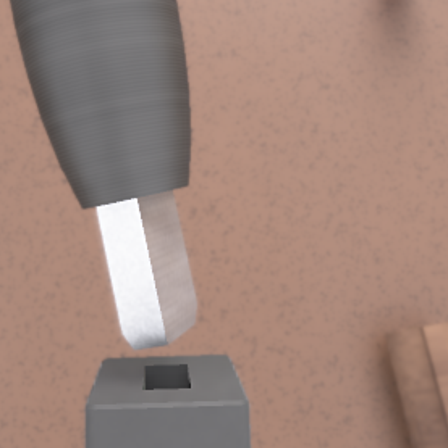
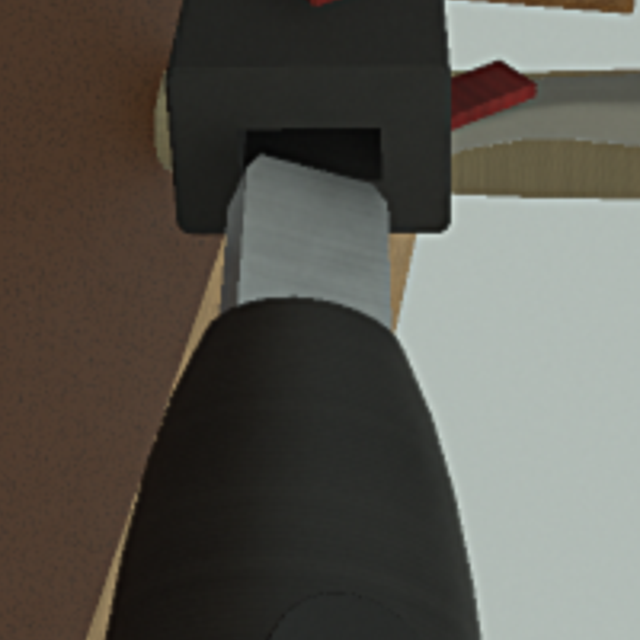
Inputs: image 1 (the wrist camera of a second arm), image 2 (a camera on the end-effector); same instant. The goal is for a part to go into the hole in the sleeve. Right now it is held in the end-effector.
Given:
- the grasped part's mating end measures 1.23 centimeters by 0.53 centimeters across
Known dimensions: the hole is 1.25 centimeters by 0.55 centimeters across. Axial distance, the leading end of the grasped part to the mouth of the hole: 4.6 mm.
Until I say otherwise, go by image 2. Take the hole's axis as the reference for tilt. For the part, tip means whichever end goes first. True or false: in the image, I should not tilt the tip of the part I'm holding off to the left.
True
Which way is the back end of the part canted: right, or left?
It's canted right.
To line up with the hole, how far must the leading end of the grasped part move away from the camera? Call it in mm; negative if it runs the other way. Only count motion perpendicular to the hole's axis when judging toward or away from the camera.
0.0
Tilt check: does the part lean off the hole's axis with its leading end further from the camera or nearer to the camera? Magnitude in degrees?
Nearer, 11°
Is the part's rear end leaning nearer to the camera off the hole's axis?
No
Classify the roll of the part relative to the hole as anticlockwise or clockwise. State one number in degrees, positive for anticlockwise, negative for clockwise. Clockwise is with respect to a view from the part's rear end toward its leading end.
-21
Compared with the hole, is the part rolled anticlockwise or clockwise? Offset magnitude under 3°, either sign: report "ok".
Clockwise
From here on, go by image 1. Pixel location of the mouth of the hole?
(166, 376)
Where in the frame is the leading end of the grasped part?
(165, 336)
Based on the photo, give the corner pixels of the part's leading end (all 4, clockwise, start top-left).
(134, 350), (164, 328), (195, 324), (167, 345)
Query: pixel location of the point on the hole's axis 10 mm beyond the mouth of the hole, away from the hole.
(164, 291)
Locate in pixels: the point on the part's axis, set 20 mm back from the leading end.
(132, 176)
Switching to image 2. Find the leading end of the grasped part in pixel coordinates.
(307, 186)
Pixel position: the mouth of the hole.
(310, 155)
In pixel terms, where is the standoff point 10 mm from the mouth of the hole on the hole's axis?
(305, 225)
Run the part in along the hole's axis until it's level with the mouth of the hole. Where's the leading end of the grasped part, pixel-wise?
(309, 154)
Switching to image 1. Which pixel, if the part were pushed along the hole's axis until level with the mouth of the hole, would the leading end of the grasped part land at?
(166, 376)
